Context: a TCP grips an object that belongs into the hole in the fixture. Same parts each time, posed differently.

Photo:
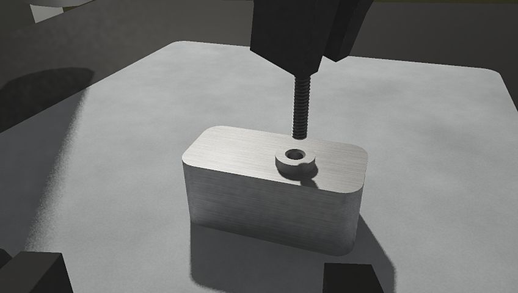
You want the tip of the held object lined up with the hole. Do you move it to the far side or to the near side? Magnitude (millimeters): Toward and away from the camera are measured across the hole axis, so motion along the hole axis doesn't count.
0 mm
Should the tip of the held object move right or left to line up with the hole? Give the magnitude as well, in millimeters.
Left, 1 mm
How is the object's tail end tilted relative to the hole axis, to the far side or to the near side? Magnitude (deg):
Near side, 0.3°
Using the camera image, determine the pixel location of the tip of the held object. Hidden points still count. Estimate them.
(299, 136)
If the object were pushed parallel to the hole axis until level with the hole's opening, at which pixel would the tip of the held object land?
(298, 154)
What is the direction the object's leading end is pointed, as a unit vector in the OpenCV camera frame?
[0.01, 0.85, 0.52]

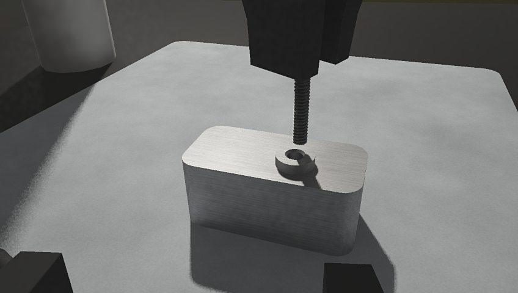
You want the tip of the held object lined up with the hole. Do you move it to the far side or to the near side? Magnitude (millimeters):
Near side, 3 mm
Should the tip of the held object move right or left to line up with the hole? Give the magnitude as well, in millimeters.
Left, 2 mm
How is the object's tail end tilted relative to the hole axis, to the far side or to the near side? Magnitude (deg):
0.0°
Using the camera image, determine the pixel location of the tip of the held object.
(299, 141)
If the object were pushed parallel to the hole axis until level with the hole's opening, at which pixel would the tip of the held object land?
(299, 150)
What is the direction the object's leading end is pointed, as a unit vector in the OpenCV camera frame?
[0.01, 0.86, 0.51]

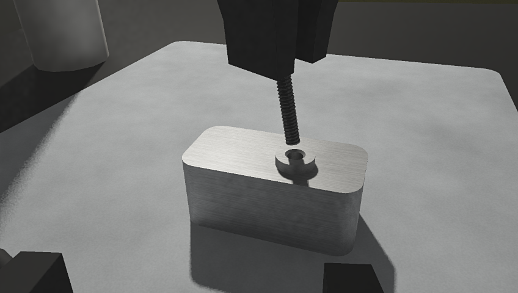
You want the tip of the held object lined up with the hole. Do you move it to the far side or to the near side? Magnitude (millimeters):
Near side, 1 mm
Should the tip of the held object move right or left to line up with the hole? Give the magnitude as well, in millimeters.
Right, 1 mm
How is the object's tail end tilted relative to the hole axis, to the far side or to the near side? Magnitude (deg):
Far side, 5.8°
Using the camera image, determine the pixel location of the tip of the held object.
(293, 142)
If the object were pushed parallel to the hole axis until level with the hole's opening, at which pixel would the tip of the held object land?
(292, 152)
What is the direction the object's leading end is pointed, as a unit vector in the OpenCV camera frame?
[0.17, 0.90, 0.40]

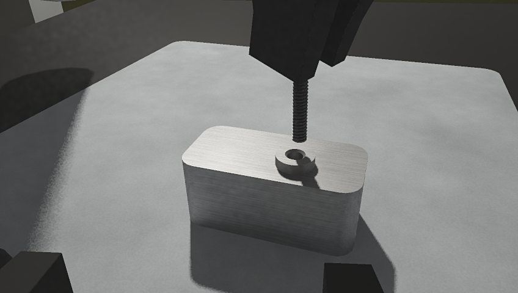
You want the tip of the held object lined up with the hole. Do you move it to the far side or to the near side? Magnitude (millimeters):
Near side, 2 mm
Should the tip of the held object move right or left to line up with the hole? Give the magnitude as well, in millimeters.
Left, 1 mm
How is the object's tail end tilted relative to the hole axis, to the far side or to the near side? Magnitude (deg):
Far side, 1.6°
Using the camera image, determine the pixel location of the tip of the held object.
(299, 139)
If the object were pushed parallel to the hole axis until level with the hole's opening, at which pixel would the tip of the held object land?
(298, 151)
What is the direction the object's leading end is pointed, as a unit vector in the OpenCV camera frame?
[0.04, 0.87, 0.49]

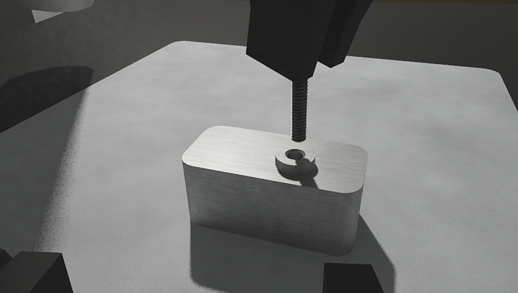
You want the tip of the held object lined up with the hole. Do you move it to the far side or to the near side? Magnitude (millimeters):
Near side, 1 mm
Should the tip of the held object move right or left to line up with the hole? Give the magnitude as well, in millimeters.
Left, 1 mm
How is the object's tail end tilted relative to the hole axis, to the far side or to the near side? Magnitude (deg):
Near side, 1.8°
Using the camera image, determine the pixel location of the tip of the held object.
(298, 138)
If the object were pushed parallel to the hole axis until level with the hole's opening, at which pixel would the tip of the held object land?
(297, 152)
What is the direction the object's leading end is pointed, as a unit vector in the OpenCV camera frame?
[0.04, 0.84, 0.54]

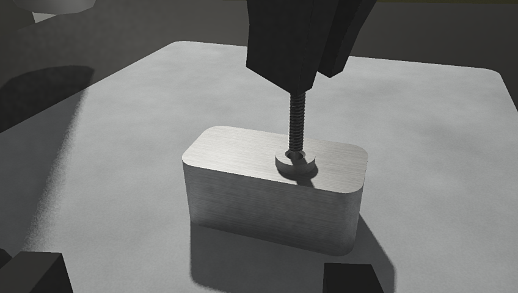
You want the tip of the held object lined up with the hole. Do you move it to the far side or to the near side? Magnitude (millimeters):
0 mm
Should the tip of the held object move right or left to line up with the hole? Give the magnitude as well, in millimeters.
0 mm
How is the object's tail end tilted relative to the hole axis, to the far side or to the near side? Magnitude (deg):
0.0°
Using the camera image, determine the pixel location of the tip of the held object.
(295, 149)
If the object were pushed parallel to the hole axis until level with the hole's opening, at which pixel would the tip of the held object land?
(295, 154)
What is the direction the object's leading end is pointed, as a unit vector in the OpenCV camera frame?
[0.01, 0.86, 0.51]

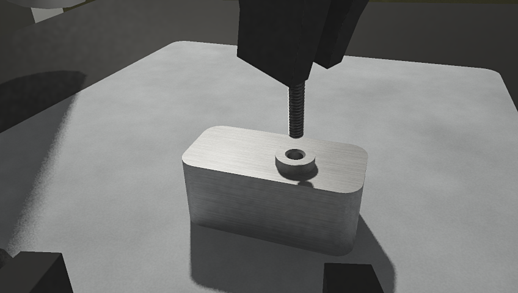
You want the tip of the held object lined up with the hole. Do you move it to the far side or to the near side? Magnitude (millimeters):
0 mm
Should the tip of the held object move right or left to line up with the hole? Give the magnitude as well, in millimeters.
0 mm
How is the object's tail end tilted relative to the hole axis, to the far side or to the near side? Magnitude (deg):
Near side, 11.8°
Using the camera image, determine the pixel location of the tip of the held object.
(296, 134)
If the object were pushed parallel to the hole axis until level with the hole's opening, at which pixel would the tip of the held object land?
(295, 154)
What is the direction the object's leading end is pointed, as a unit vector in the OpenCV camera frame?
[0.06, 0.74, 0.67]

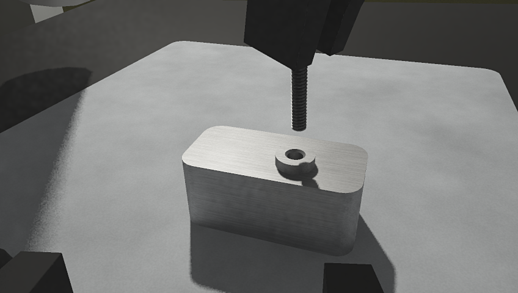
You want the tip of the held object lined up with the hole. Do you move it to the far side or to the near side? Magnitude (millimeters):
Near side, 3 mm
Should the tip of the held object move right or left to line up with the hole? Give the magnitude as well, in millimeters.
Left, 1 mm
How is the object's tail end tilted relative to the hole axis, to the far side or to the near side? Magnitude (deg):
Near side, 3.6°
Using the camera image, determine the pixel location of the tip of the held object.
(298, 127)
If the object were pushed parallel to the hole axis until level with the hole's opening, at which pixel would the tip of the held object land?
(297, 150)
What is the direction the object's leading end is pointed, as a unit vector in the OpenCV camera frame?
[0.05, 0.82, 0.56]
